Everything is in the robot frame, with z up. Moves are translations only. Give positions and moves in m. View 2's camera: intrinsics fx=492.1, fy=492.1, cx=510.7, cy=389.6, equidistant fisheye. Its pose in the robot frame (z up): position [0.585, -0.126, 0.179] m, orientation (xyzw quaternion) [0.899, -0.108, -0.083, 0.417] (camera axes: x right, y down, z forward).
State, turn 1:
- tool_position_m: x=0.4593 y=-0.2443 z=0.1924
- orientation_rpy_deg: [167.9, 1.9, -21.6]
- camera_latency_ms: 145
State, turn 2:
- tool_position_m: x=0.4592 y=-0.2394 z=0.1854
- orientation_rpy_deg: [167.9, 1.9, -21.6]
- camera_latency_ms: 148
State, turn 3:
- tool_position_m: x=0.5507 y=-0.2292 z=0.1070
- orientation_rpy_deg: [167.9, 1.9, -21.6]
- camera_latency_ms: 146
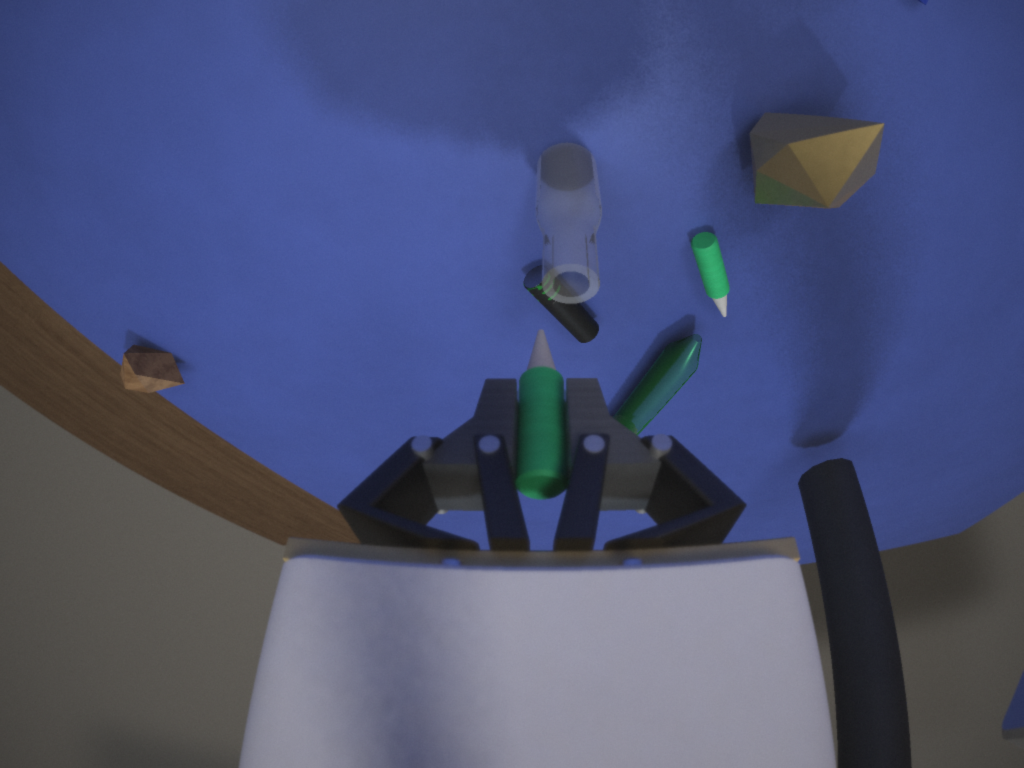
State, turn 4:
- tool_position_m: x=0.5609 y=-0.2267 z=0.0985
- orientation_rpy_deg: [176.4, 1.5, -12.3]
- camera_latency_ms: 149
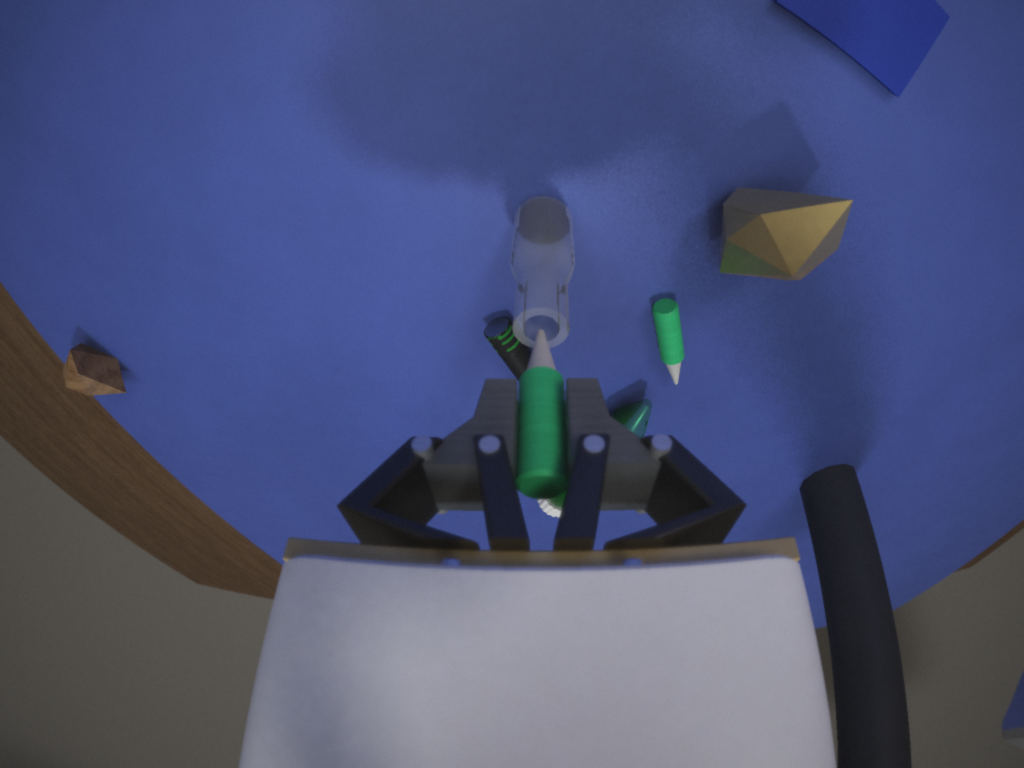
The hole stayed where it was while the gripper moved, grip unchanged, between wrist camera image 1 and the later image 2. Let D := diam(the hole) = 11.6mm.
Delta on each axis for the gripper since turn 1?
x=0.1016 y=0.0176 z=-0.0939

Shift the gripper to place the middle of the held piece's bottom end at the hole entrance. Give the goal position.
x=0.5609 y=-0.2267 z=0.0972
